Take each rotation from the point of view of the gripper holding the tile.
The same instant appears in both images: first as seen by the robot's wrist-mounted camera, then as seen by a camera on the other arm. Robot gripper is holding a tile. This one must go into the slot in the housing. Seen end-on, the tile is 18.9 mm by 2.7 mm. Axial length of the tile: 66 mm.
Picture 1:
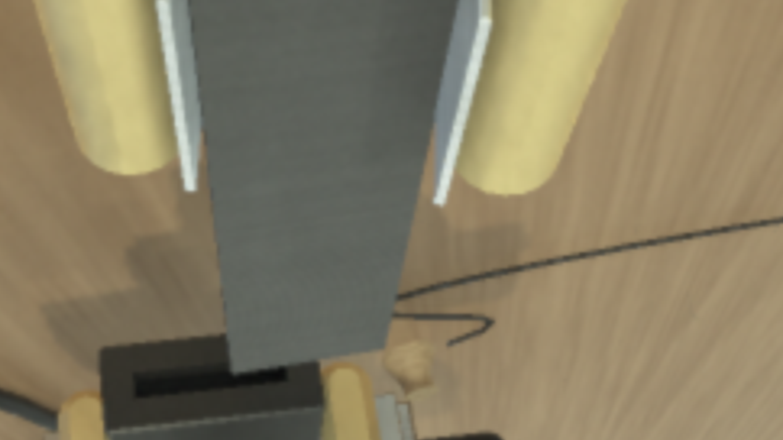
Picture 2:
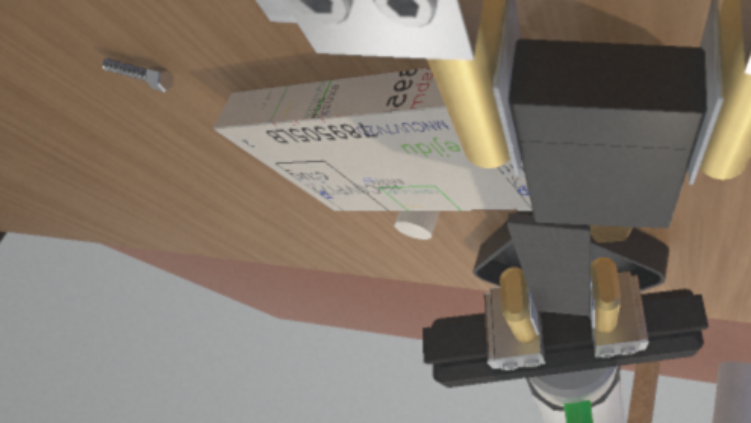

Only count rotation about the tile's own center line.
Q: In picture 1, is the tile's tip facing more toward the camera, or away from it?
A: away
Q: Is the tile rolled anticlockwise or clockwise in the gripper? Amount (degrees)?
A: 13 degrees anticlockwise
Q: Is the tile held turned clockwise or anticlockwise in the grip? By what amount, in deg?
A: 13 degrees anticlockwise
